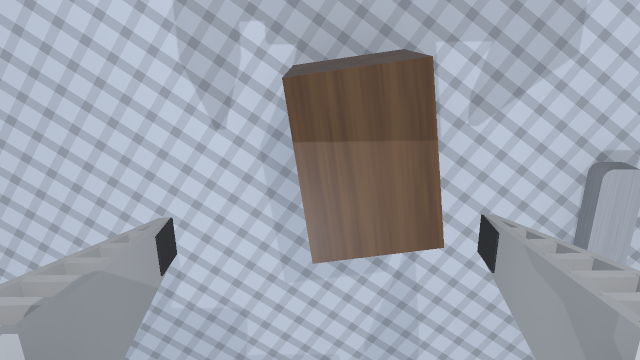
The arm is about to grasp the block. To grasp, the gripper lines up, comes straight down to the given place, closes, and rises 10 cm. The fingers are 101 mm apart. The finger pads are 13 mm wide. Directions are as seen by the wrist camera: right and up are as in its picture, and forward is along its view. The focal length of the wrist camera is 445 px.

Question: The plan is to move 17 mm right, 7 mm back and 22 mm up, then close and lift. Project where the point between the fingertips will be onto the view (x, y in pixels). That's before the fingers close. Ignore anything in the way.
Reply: (380, 168)

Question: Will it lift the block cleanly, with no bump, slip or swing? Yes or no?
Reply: No

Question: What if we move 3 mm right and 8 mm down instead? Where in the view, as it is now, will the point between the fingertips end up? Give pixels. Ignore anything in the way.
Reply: (335, 257)

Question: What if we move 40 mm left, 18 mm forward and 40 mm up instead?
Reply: (219, 120)

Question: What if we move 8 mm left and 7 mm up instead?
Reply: (302, 214)

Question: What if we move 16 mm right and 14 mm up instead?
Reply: (374, 191)

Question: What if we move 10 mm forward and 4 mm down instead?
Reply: (326, 241)

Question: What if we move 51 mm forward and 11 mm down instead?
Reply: (325, 245)

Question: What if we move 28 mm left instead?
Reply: (242, 234)
